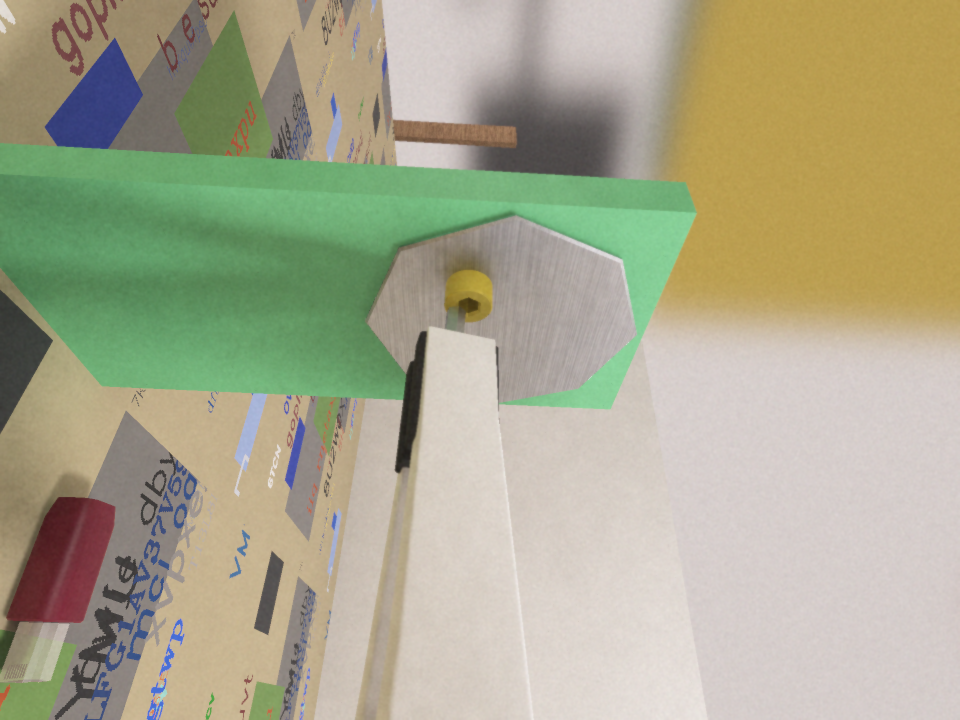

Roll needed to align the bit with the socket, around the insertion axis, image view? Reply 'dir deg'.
ccw 14
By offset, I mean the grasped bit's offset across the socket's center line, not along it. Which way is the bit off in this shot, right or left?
It's off to the left.
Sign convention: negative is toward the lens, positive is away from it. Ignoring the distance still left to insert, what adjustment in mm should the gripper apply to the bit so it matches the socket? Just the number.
-1.7
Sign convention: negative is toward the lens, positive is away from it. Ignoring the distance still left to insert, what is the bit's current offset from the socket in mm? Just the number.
1.7
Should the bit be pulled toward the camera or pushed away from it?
pulled
